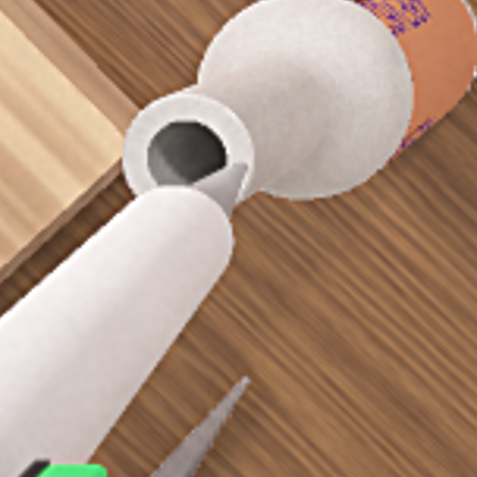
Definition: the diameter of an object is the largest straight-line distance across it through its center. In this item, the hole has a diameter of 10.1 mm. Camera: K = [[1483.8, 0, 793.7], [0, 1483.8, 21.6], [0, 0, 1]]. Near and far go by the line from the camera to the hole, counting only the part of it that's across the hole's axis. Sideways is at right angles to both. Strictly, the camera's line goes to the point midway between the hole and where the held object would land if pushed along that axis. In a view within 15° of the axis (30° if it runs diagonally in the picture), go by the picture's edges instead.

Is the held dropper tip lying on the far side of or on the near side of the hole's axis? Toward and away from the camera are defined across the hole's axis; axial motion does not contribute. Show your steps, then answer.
Tip at (240, 167), hole at (187, 159)
Gap along the axis ≈ 11.6 mm
Pushed straight in, it lands at (270, 149)
Its miss has a component of 75.7 px to the near side
Scale that way ≈ 7.76 px/mm
Offset = 75.7 / 7.76 = 9.8 mm
Answer: near side
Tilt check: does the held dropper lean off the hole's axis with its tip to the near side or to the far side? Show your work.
Tip at (240, 167)
50 mm back along its center line: (134, 285)
If it were straight, that would be at (49, 284)
The difference has a component of 68.5 px to the near side
At about 11.37 px/mm, that's 68.5 / 11.37 = 6.0 mm
Its back end leans asin(6.0 / 50) = 7° that way, so its tip points to the far side
Answer: far side
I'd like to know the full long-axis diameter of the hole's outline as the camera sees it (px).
81 px
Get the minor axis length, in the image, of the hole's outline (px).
77 px
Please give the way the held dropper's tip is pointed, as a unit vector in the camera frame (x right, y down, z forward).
[-0.18, -0.11, 0.98]
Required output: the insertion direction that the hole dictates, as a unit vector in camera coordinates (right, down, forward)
[-0.04, -0.11, 0.99]
